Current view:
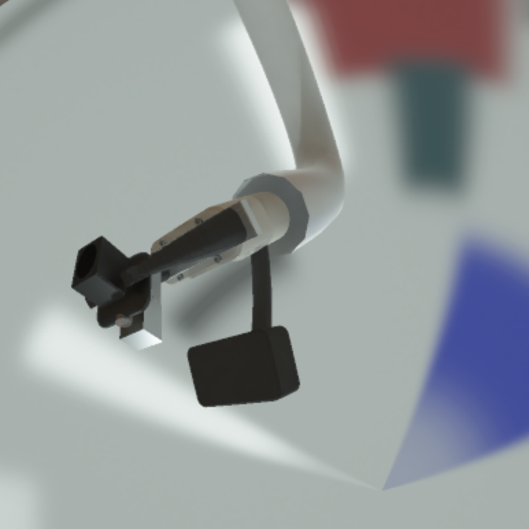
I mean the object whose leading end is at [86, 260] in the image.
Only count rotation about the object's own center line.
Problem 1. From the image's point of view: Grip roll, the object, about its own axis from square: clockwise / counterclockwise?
counterclockwise
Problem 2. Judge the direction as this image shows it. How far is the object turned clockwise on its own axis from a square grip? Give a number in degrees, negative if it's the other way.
-15
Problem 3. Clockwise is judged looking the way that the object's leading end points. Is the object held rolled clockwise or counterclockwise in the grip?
clockwise
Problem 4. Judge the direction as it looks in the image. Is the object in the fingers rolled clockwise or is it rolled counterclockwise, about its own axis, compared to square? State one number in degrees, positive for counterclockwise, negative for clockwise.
15
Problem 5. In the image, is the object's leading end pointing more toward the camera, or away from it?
toward
